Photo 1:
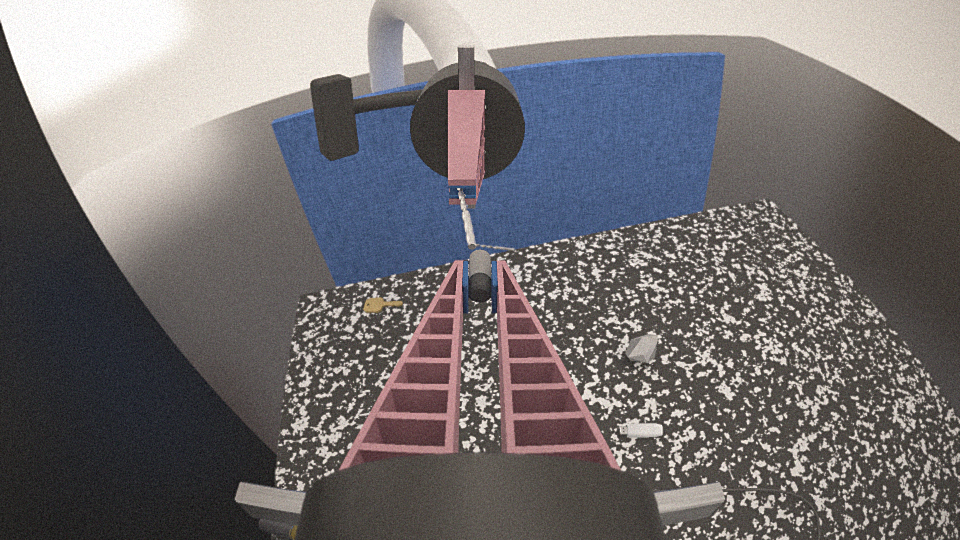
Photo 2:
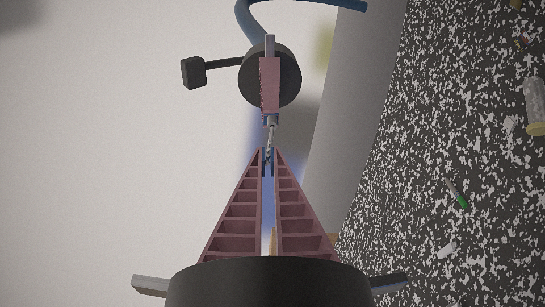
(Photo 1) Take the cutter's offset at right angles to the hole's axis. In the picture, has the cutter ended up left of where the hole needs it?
Yes
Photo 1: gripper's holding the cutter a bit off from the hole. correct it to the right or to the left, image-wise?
to the right
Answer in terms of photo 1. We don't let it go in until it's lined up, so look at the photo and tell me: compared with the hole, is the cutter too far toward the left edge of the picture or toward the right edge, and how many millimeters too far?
Toward the left edge, 3.3 mm
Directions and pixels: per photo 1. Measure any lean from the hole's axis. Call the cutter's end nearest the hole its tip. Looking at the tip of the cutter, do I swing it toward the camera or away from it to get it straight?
Toward
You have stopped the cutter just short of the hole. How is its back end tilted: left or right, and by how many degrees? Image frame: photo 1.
Left, 7.8°
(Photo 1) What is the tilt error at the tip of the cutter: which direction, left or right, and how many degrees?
Right, 7.8°
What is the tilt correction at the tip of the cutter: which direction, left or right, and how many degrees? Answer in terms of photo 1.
Left, 7.8°
